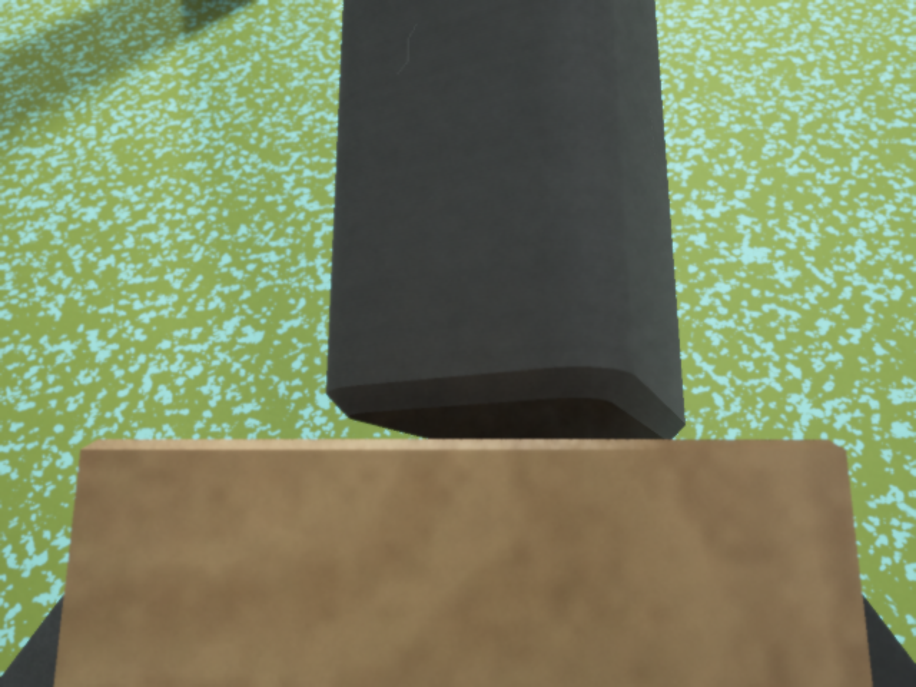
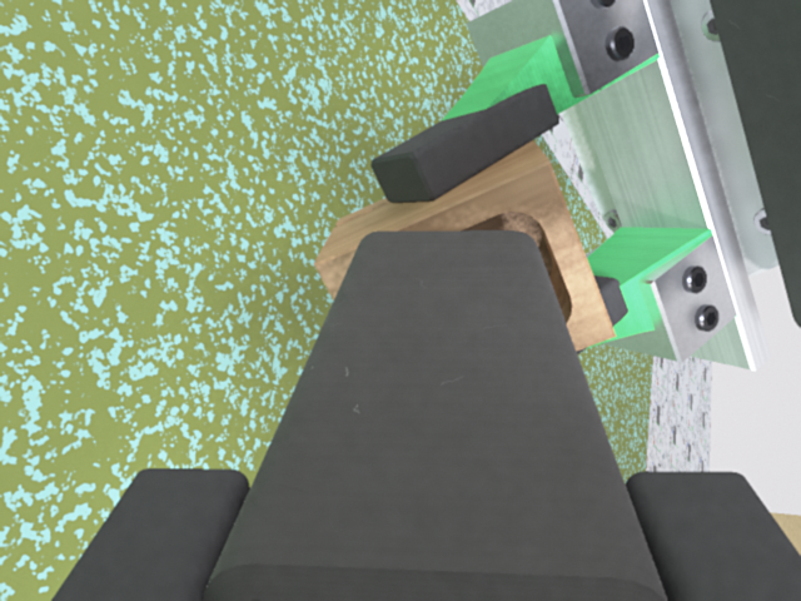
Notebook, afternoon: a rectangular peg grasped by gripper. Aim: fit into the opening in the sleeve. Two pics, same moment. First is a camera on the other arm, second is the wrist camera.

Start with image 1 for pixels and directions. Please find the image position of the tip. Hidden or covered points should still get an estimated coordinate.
(528,432)
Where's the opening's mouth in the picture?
(463,468)
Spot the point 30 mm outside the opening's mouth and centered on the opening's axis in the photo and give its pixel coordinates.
(463,26)
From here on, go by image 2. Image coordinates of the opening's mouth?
(466,301)
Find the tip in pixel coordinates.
(446,286)
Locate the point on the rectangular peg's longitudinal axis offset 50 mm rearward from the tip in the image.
(436,562)
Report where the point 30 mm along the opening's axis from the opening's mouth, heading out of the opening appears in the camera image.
(476,416)
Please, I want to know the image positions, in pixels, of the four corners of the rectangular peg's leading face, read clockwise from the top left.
(365,236), (529,236), (524,334), (370,332)
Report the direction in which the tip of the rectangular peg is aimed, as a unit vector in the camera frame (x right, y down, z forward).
[0.07, -0.40, 0.91]
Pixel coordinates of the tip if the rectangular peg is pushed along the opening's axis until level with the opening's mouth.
(446,280)
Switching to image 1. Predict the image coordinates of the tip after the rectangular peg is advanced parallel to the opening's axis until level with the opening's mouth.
(529,470)
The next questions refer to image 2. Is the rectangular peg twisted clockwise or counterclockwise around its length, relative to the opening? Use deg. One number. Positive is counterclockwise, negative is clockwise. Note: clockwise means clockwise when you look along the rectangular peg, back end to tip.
-24
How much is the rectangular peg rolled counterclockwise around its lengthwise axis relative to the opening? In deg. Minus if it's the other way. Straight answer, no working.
-24
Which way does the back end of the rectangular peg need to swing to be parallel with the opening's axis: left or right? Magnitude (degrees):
right, 1°
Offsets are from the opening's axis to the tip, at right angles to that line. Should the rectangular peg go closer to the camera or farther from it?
Farther
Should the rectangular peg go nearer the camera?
No
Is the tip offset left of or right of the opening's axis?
left
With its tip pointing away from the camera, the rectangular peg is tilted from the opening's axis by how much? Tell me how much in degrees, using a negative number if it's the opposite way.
0
